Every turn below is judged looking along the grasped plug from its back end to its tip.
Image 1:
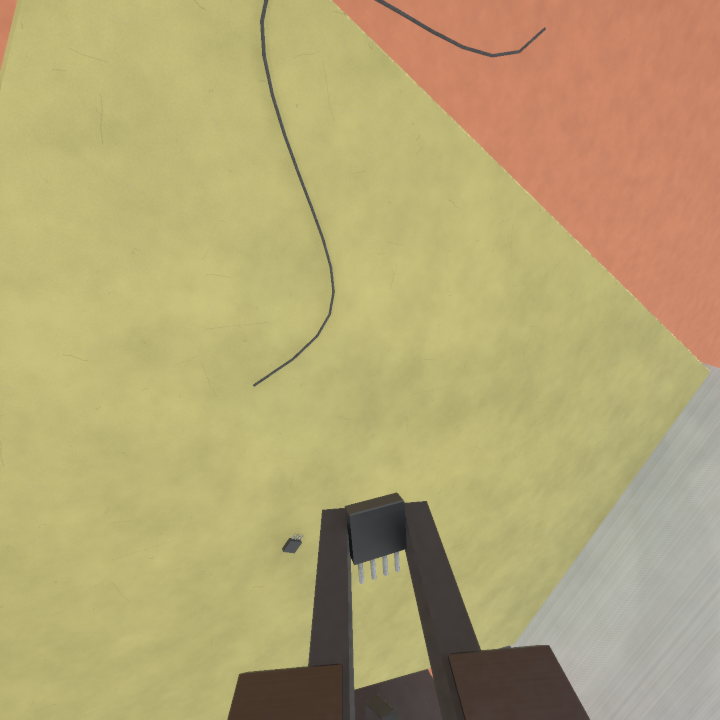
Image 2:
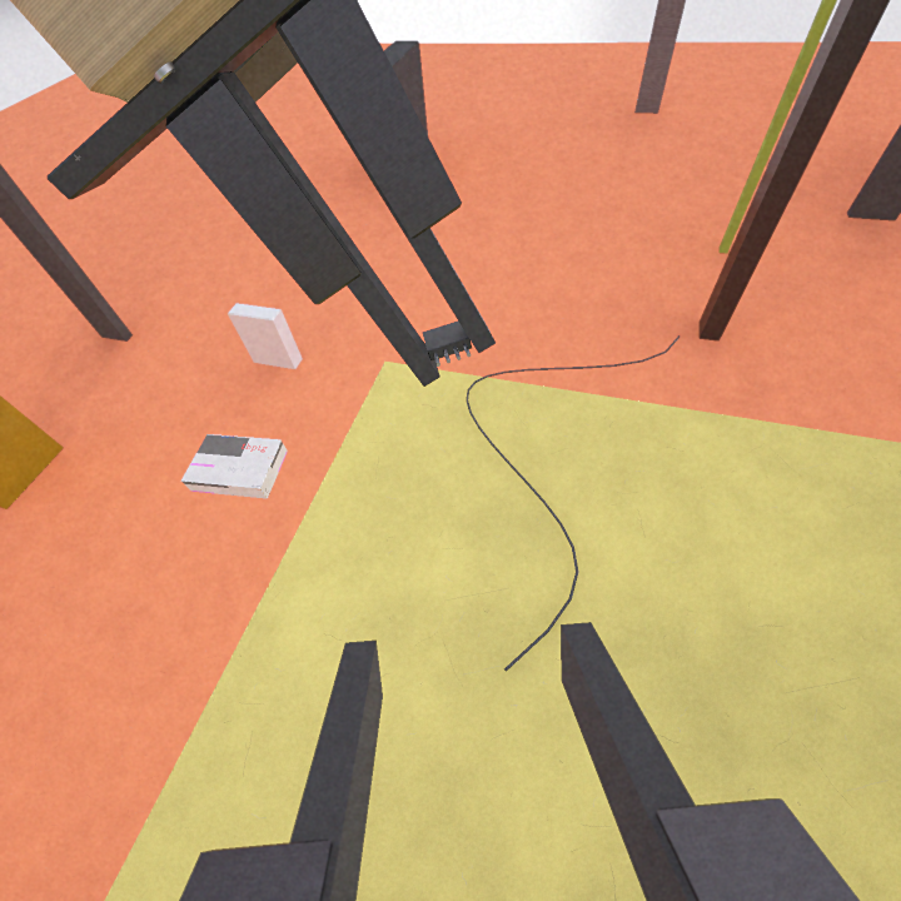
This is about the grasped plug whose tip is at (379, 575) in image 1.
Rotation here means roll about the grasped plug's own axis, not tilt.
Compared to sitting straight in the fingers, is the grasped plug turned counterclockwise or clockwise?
Counterclockwise
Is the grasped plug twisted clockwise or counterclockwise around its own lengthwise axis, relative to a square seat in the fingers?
Counterclockwise
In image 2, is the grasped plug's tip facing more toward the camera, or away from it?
Toward
